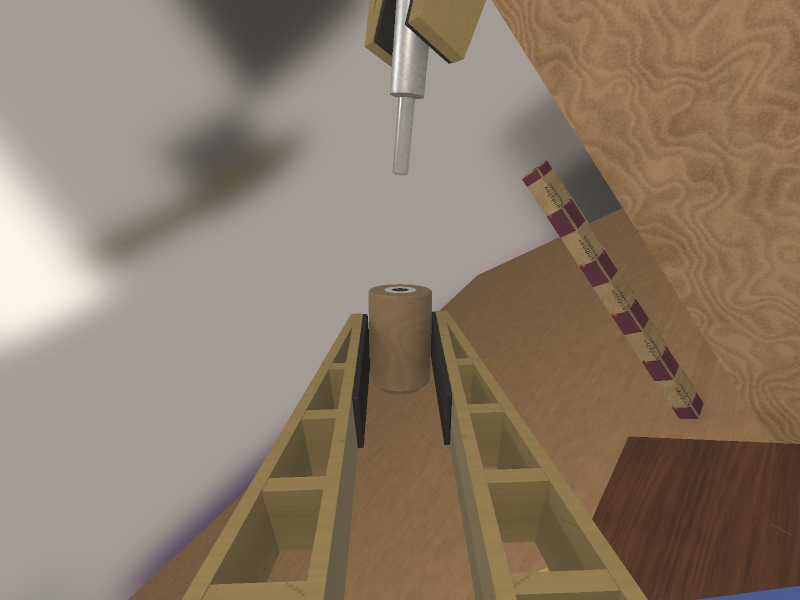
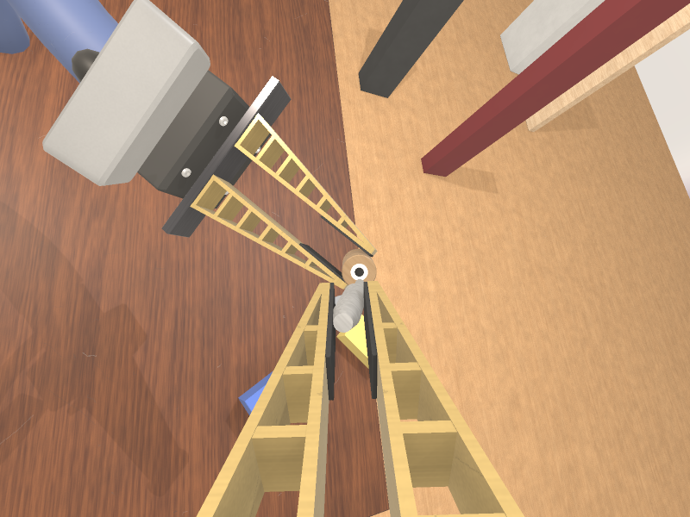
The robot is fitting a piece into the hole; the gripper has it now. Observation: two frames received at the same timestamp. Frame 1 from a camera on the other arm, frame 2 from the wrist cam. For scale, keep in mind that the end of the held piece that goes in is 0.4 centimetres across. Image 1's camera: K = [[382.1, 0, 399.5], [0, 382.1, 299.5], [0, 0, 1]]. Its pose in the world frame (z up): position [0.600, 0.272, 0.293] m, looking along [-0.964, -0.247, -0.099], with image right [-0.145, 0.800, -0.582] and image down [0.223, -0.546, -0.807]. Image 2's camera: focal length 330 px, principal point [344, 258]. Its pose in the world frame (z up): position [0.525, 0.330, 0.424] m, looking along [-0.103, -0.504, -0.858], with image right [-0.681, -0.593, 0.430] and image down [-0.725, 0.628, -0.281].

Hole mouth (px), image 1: [400, 289]
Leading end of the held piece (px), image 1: [400, 175]
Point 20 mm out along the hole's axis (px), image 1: [400, 215]
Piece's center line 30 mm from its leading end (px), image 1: [411, 37]
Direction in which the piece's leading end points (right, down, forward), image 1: [-0.09, 0.94, 0.33]
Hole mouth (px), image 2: [359, 272]
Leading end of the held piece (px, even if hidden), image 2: [360, 283]
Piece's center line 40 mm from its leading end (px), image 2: [347, 313]
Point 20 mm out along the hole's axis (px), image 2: [361, 280]
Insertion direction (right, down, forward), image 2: [0.00, -0.14, 0.99]
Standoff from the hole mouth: 30 mm
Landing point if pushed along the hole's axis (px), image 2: [357, 270]
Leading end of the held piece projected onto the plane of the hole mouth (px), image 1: [399, 290]

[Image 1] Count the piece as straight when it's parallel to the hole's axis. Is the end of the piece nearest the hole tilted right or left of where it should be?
left

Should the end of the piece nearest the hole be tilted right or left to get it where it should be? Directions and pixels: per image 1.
right

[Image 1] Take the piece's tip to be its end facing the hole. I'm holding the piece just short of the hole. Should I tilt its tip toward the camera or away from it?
Toward the camera.

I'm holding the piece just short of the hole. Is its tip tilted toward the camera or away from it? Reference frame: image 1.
Away from the camera.
